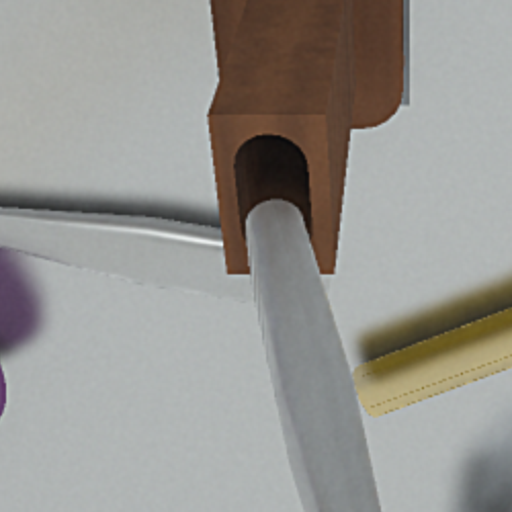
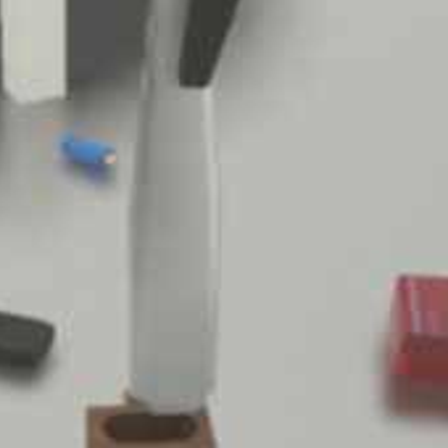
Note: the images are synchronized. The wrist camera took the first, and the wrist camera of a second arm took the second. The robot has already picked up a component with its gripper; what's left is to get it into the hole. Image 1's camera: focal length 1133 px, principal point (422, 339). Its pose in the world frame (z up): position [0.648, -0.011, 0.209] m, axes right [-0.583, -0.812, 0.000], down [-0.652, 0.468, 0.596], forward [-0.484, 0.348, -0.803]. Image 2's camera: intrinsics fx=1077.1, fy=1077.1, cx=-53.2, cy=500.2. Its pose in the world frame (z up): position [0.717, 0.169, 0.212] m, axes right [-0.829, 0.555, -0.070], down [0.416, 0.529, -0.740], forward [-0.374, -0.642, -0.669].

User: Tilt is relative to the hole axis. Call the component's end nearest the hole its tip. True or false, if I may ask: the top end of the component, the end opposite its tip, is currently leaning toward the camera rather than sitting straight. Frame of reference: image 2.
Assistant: False

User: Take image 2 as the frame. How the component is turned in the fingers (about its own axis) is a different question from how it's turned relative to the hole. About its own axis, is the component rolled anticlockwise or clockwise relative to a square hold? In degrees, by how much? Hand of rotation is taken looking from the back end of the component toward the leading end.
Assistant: Anticlockwise, 0.2°

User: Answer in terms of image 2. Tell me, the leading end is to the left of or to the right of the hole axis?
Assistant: Right

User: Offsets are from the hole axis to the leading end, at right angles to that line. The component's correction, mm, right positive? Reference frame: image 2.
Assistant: -3.9 mm
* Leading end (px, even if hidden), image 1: (273, 241)
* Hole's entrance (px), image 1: (273, 198)
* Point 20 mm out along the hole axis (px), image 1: (255, 283)
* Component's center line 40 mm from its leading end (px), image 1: (323, 433)
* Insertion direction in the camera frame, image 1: [0.00, -0.60, 0.80]
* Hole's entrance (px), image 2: (150, 426)
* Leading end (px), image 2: (171, 408)
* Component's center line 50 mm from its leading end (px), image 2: (176, 139)
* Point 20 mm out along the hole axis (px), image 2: (156, 340)
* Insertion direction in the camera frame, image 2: [0.07, 0.74, 0.67]
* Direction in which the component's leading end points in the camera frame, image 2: [0.09, 0.87, 0.48]
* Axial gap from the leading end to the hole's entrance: 4.2 mm
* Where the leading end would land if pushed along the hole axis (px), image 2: (170, 426)
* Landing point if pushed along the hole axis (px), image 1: (276, 224)

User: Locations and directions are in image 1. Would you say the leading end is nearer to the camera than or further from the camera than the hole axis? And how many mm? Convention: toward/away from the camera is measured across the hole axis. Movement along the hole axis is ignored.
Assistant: Further, 3.8 mm
